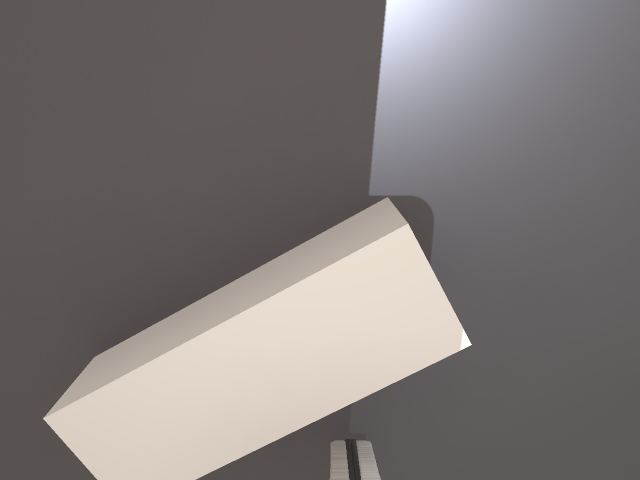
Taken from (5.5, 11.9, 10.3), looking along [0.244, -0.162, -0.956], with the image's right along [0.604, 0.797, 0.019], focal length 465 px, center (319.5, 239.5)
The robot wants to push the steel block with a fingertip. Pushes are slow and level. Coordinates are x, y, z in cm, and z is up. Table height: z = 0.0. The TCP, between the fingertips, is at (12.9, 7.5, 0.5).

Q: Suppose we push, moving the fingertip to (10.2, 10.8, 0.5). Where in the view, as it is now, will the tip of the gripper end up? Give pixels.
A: (398, 298)

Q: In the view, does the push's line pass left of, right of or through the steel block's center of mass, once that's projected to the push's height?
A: Right of it

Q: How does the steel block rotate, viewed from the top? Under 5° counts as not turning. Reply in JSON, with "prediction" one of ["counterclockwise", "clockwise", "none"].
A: {"prediction": "counterclockwise"}
